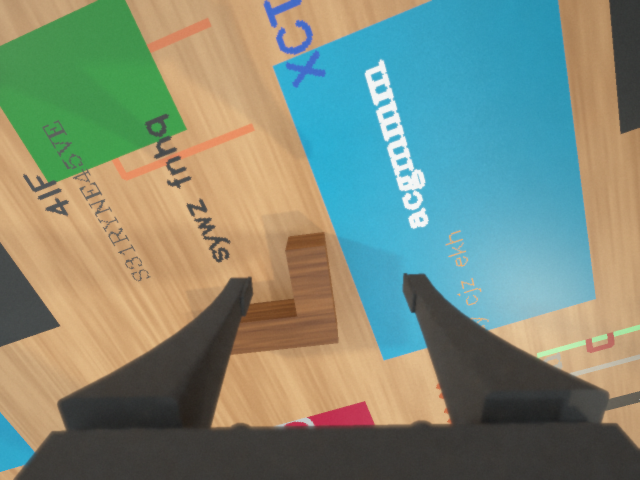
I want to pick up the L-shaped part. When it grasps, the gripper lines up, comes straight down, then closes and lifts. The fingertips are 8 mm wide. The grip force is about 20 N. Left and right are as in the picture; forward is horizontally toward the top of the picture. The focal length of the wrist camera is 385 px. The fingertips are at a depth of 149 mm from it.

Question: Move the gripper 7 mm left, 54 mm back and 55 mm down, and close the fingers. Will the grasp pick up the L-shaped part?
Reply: No

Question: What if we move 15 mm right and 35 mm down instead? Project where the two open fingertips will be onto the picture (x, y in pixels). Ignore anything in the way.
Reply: [296, 249] and [419, 247]
